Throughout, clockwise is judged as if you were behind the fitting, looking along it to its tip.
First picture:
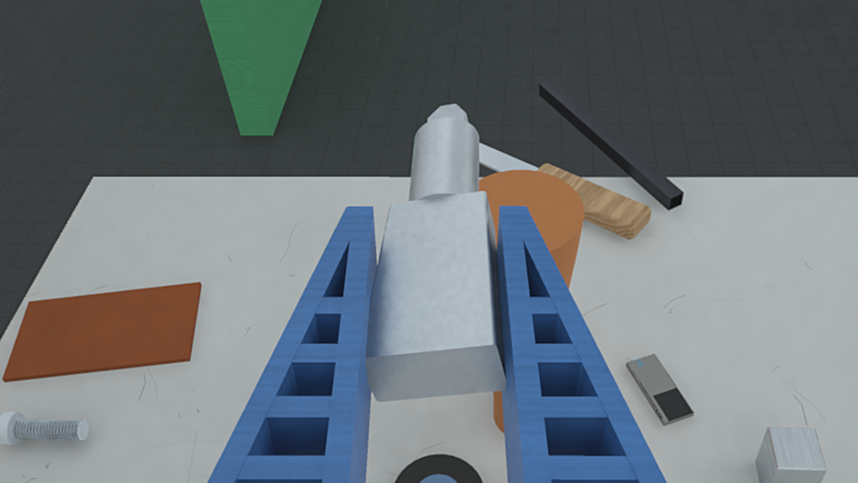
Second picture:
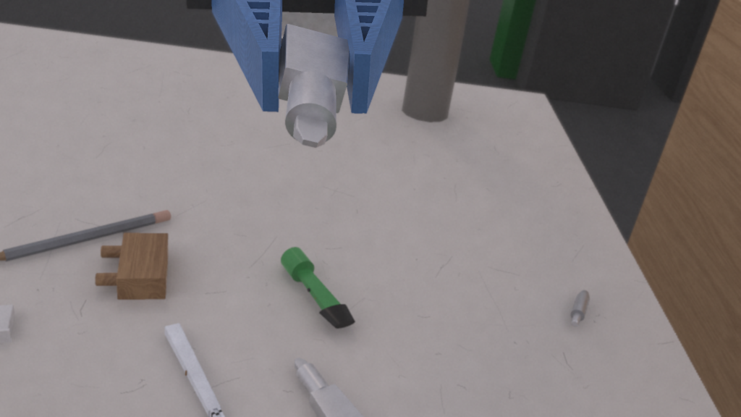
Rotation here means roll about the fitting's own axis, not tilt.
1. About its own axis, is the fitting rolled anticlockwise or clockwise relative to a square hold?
Anticlockwise
